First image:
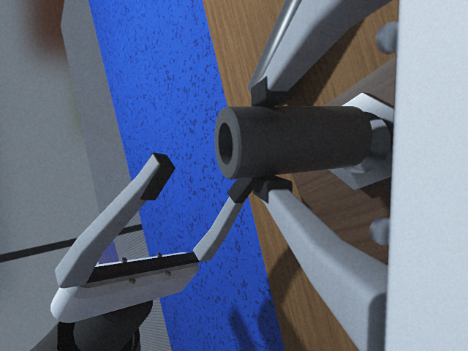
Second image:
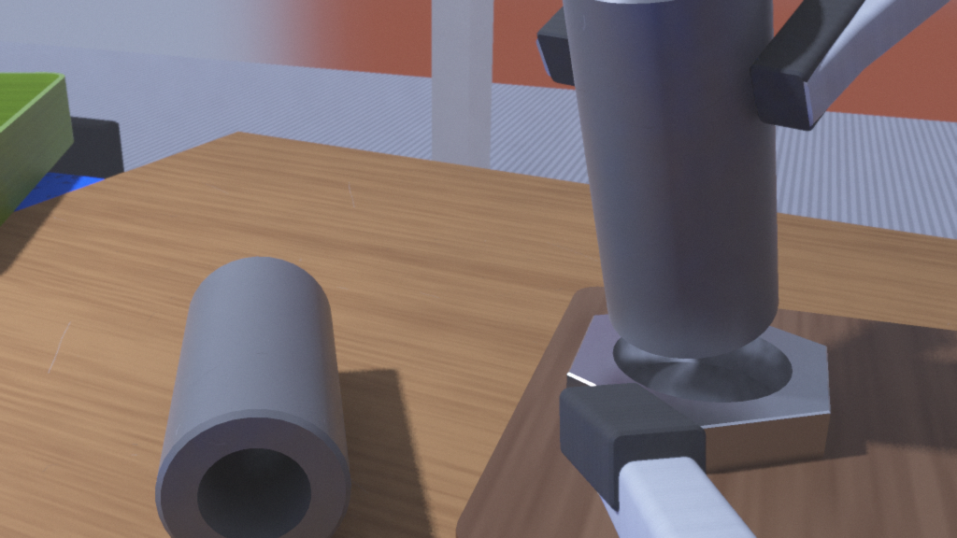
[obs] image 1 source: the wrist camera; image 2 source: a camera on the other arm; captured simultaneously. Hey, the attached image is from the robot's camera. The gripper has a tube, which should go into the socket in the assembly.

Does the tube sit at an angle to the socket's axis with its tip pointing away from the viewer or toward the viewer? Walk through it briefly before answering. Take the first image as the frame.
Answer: Tip at [347, 137]
50 mm back along its center line: [278, 140]
If it were straight, that would be at [298, 138]
The difference has a component of 23.6 px away from the viewer
At about 1.47 px/mm, that's 23.6 / 1.47 = 16.1 mm
Its rear end leans asin(16.1 / 50) = 19° that way, so its tip points toward the viewer
So: toward

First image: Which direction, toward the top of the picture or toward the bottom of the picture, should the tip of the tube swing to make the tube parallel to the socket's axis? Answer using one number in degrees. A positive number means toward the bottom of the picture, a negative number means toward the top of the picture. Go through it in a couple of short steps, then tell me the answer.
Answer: Tip at [347, 137]
50 mm back along its center line: [278, 140]
If it were straight, that would be at [298, 138]
The difference has a component of 1.7 px toward the bottom of the picture
At about 1.87 px/mm, that's 1.7 / 1.87 = 0.9 mm
Its rear end leans asin(0.9 / 50) = 1° that way, so its tip points toward the top of the picture
So: 1

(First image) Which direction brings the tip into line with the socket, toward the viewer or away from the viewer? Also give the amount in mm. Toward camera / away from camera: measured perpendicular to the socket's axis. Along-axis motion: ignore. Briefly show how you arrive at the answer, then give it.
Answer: The first image: tip at [347, 137], socket at [357, 142]
The second image: tip at [691, 301], socket at [701, 358]
Let g be the gap along the axis, d the offset away from the first image's camera, and s the offset downward in the first image
s ≈ -3.9 mm
In the first image it looks 5.9 mm out along the axis: 0.44 g + 0.9 d + 0.02 s = 5.9
In the second image it looks 12.6 mm out along the axis: 0.9 g - 0.39 d - 0.21 s = 12.6
Solving: g = 13.2 mm, d = 0.2 mm
So: 0.2 mm toward

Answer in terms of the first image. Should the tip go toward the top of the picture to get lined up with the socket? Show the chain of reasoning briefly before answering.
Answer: Tip at [347, 137], socket at [357, 142]
Gap along the axis ≈ 13.3 mm
Pushed straight in, it lands at [357, 136]
Its miss has a component of 5.9 px toward the top of the picture
Scale that way ≈ 1.52 px/mm
Offset = 5.9 / 1.52 = 3.9 mm
So: no

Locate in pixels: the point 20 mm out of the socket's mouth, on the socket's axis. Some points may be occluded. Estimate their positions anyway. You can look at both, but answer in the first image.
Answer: [342, 143]

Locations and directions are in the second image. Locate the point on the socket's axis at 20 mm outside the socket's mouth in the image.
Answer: [710, 278]

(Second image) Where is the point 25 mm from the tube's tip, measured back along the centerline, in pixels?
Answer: [684, 211]

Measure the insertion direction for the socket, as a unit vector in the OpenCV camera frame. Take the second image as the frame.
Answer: [-0.02, 0.93, 0.37]

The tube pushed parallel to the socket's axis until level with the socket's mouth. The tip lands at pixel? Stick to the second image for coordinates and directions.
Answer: [686, 353]

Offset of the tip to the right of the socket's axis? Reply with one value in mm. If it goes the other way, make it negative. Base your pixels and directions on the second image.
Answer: -3.5

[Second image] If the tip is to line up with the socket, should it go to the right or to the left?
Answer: right
